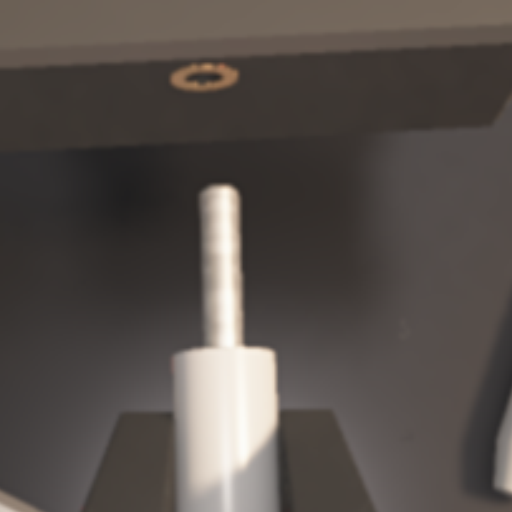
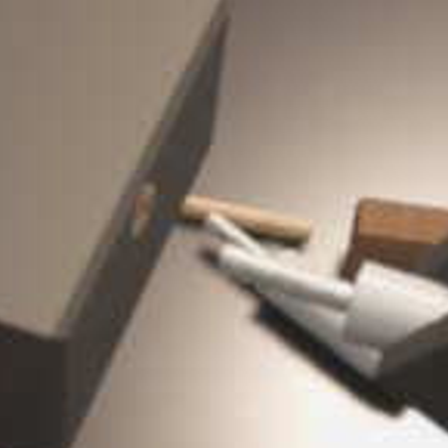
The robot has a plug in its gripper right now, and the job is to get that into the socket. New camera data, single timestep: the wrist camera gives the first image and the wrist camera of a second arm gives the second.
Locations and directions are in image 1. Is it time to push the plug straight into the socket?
No. Shift the plug 1.0 mm left and 5.9 mm to the near side. Then push it straight in.
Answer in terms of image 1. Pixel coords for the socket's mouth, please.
(204, 77)
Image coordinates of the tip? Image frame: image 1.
(218, 188)
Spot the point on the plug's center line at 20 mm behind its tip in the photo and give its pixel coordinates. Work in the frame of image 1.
(224, 375)
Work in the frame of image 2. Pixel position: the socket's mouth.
(142, 209)
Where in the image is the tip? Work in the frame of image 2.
(219, 257)
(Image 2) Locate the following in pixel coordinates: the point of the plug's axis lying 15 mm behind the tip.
(330, 293)
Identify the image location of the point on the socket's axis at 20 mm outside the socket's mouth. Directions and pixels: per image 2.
(292, 255)
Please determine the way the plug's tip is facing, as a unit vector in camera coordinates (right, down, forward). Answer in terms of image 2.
[-0.92, -0.32, 0.24]
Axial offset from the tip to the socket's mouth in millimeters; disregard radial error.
10.7 mm
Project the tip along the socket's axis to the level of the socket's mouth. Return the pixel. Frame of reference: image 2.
(142, 233)
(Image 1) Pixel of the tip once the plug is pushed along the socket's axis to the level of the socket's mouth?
(214, 96)
